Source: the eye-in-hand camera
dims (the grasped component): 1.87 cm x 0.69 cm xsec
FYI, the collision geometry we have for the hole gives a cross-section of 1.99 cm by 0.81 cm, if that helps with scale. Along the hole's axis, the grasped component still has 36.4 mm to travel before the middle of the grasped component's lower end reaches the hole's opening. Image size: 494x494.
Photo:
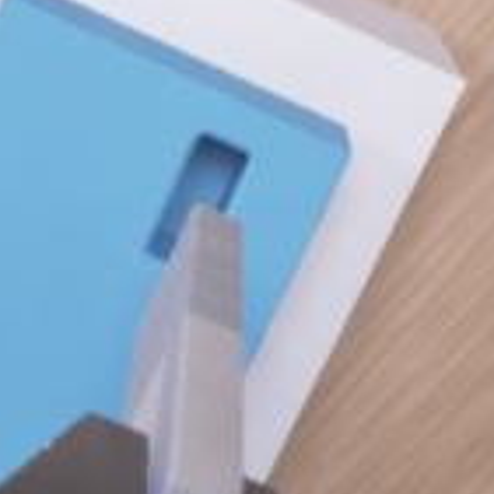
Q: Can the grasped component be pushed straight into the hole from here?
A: Yes. It's lined up and straight, so push it straight in.
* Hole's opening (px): [198, 206]
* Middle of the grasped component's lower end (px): [190, 278]
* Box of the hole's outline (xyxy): [145, 133, 252, 278]
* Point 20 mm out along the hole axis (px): [195, 244]
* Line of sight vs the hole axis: 15°
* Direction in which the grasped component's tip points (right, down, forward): [0.00, -0.38, 0.92]
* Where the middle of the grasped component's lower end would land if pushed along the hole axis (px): [197, 205]
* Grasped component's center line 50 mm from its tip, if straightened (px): [177, 420]
